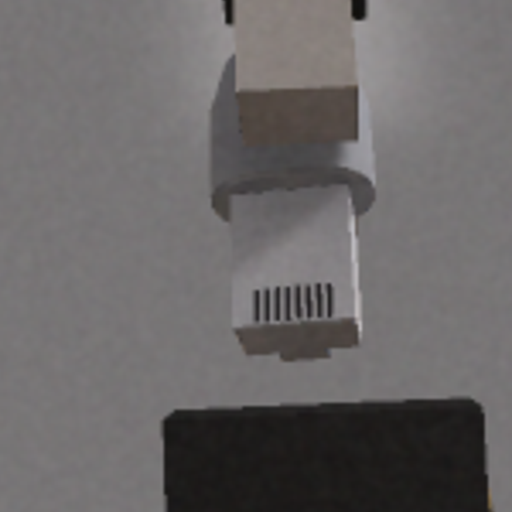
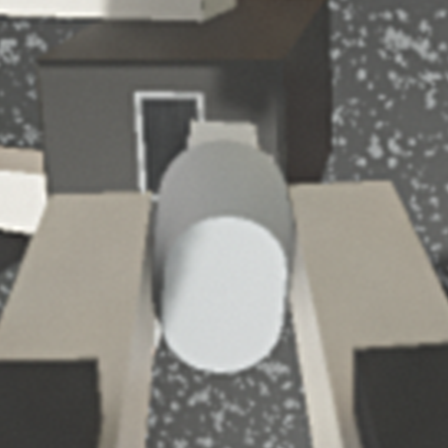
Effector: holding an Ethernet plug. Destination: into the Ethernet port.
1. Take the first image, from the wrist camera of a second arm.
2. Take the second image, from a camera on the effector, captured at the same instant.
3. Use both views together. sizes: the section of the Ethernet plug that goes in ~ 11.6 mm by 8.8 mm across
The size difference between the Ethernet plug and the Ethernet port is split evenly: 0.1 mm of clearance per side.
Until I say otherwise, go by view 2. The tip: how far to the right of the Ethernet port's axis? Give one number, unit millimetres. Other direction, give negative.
8

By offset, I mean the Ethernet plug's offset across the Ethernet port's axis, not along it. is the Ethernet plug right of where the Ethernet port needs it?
yes

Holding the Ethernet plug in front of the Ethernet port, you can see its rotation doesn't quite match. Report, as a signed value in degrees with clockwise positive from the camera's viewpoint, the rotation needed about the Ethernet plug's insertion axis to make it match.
-6 degrees

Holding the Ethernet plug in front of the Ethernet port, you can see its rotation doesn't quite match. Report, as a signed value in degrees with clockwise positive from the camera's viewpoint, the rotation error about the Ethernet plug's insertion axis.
+6 degrees

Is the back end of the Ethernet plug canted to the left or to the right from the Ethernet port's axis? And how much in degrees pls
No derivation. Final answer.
right, 12°

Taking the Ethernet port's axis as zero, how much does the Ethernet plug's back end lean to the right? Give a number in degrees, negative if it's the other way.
12
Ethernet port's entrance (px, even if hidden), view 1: (301,431)
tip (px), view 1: (298,338)
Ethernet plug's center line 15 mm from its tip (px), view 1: (293,203)
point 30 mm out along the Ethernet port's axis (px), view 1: (286,113)
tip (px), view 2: (219,175)
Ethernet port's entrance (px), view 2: (171,147)
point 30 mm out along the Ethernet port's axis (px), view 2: (92,238)
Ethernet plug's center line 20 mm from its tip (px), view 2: (221,242)
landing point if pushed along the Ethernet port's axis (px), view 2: (236,148)
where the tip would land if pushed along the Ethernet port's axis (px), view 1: (303,441)
